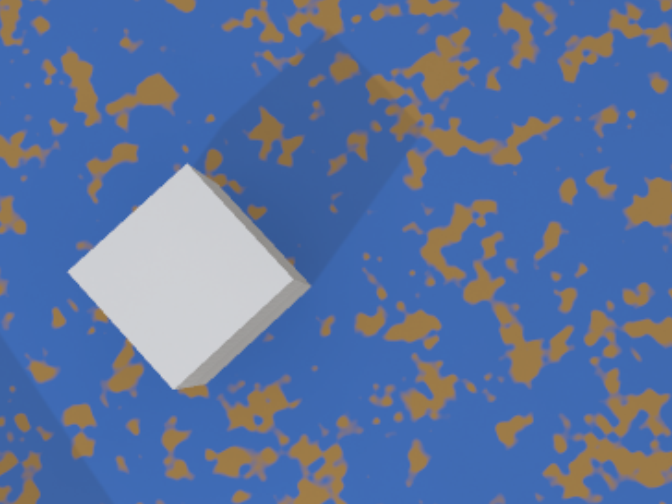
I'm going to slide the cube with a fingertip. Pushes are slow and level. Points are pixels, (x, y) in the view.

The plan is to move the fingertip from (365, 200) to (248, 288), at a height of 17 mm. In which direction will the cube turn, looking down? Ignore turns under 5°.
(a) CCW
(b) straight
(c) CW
c
